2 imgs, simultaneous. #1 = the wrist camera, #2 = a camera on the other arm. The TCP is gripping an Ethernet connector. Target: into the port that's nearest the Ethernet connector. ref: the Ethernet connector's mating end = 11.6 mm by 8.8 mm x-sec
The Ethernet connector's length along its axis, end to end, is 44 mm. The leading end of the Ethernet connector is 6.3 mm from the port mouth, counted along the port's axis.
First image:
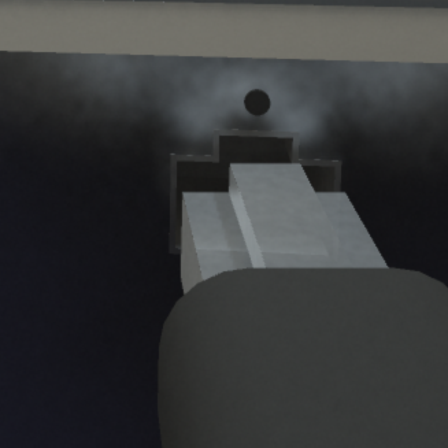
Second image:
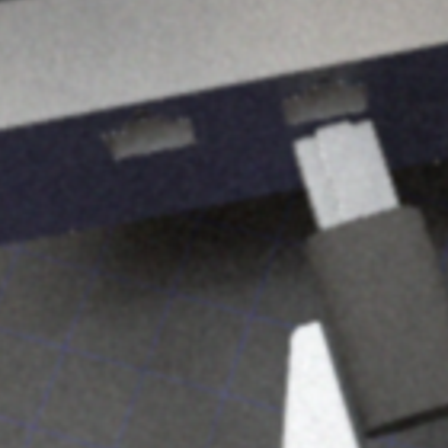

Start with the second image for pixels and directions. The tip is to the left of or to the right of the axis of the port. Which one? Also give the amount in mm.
0.0 mm
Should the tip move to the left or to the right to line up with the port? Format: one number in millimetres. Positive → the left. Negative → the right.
0.0
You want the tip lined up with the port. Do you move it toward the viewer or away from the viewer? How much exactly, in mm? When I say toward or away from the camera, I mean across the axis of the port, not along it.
0.8 mm away
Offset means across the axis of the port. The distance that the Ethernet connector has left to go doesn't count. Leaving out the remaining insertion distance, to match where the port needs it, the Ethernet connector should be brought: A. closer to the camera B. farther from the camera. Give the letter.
B
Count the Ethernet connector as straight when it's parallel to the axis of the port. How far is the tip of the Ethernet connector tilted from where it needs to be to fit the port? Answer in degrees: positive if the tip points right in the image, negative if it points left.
-5.1°
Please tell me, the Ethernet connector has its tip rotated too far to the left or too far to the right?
Too far to the left.
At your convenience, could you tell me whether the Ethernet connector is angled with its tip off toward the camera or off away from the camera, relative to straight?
Toward
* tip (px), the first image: (261, 232)
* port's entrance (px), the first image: (254, 207)
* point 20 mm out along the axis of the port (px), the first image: (286, 350)
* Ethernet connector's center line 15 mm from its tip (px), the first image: (312, 371)
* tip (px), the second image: (332, 138)
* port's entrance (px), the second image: (325, 105)
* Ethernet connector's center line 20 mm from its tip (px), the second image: (372, 261)
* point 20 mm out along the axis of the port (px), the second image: (351, 223)
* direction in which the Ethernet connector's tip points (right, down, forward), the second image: [-0.28, -0.91, 0.30]
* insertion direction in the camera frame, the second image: [-0.19, -0.90, 0.39]
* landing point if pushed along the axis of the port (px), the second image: (325, 102)
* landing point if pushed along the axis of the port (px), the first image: (253, 197)
